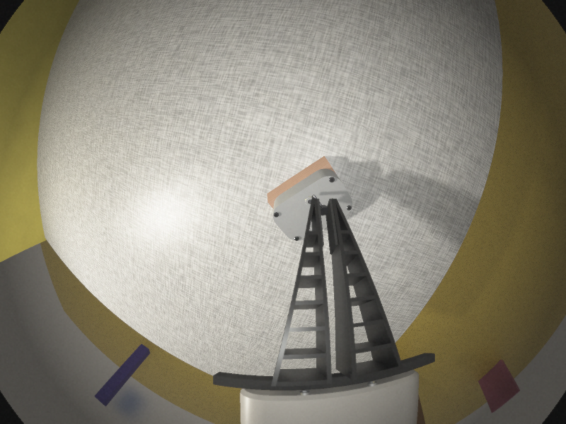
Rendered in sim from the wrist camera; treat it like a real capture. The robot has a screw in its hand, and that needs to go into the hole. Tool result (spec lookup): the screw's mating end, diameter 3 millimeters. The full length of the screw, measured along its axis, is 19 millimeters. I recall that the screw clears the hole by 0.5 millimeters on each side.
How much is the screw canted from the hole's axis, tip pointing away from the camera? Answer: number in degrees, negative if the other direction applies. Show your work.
Tip at (313, 196)
10 mm back along its center line: (318, 203)
If it were straight, that would be at (315, 202)
The difference has a component of 2.6 px farther from the camera
At about 1.26 px/mm, that's 2.6 / 1.26 = 2.1 mm
Its tail end leans asin(2.1 / 10) = 12° that way, so its tip points closer to the camera
Answer: -12
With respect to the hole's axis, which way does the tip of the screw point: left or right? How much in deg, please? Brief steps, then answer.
Tip at (313, 196)
10 mm back along its center line: (318, 203)
If it were straight, that would be at (315, 202)
The difference has a component of 3.0 px right
At about 1.43 px/mm, that's 3.0 / 1.43 = 2.1 mm
Its tail end leans asin(2.1 / 10) = 12° that way, so its tip points left
Answer: 12 deg left
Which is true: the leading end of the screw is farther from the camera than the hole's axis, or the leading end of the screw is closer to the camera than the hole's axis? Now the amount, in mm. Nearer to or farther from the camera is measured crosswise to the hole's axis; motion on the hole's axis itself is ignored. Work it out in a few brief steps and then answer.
Tip at (313, 196), hole at (310, 201)
Gap along the axis ≈ 1.8 mm
Pushed straight in, it lands at (313, 195)
Its miss has a component of 5.5 px closer to the camera
Scale that way ≈ 1.19 px/mm
Offset = 5.5 / 1.19 = 4.6 mm
Answer: 4.6 mm closer
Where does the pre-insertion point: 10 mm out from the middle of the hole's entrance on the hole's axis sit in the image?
(311, 208)
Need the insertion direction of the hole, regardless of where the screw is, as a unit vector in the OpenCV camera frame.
[0.00, -0.49, 0.87]
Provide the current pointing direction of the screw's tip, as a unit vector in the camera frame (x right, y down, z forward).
[-0.26, -0.59, 0.76]
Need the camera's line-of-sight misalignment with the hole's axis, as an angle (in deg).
28
